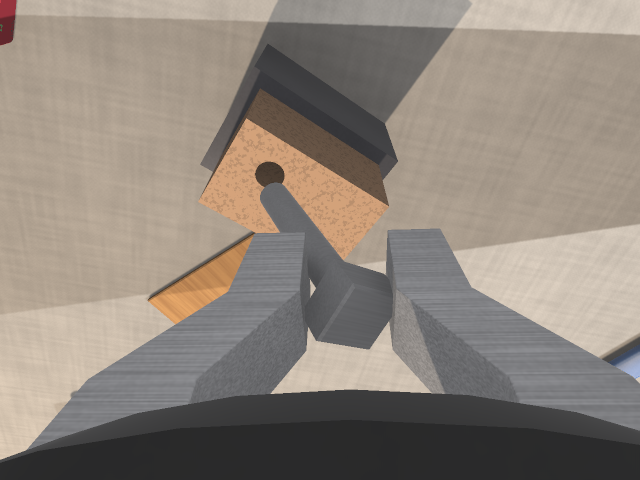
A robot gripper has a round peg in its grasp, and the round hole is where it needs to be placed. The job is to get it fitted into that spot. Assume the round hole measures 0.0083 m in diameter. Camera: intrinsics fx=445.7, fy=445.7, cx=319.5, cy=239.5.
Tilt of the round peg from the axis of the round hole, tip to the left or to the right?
left
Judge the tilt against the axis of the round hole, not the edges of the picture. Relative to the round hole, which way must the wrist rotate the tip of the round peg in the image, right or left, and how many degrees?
Right, 22 degrees
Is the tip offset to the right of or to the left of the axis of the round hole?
right
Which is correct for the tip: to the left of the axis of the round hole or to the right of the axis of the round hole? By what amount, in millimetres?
2.3 mm right
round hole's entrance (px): (269, 175)
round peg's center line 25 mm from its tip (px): (309, 245)
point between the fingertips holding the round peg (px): (347, 262)
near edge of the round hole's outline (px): (272, 162)
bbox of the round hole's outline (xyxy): [255, 161, 284, 188]
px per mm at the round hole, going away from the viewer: 3.2
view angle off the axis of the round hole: 26°
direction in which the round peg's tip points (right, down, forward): [-0.39, -0.51, 0.77]
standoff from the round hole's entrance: 11.0 mm
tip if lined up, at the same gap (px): (265, 193)
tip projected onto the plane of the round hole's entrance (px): (277, 178)
